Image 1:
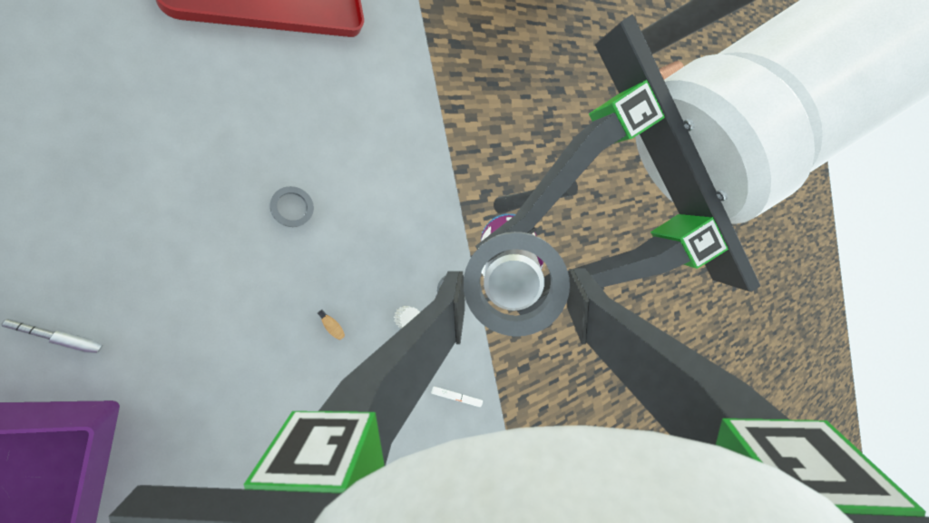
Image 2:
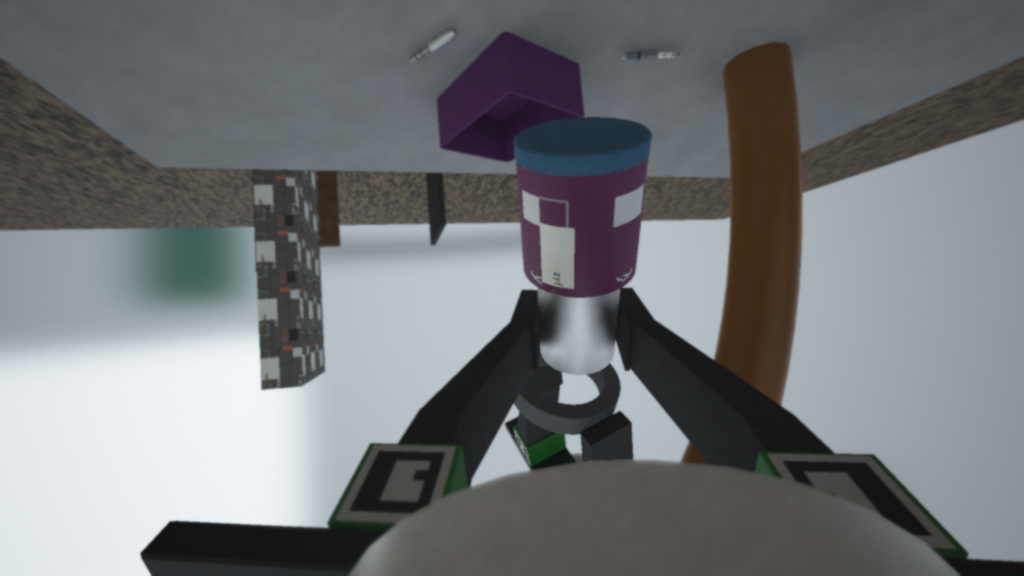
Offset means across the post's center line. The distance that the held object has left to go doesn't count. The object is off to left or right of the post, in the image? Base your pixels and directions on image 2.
Left
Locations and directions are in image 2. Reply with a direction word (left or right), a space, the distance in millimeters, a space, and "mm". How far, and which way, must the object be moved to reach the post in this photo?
right 4 mm
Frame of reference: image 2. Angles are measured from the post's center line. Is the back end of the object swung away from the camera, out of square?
No
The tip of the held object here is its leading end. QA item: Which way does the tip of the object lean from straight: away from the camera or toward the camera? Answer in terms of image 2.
The tip leans 4° away from the camera.
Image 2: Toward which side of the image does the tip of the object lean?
Right
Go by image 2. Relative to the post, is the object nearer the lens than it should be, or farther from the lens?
Nearer
